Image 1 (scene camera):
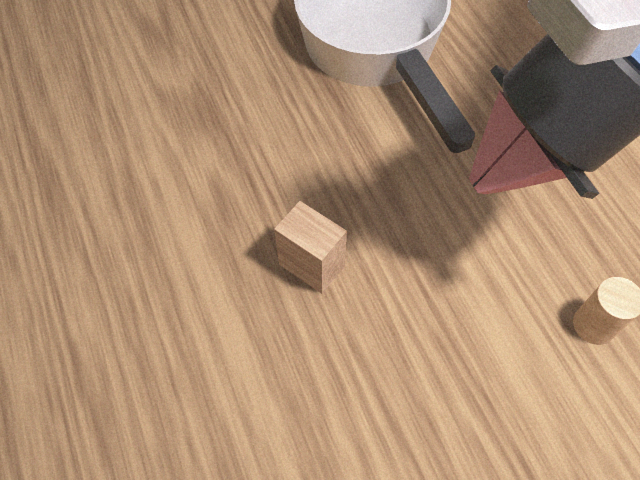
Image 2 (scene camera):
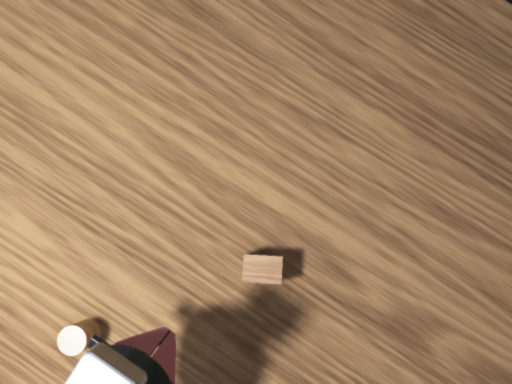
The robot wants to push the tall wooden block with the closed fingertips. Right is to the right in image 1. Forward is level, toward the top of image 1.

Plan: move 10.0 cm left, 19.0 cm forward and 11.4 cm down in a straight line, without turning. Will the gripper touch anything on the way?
Yes
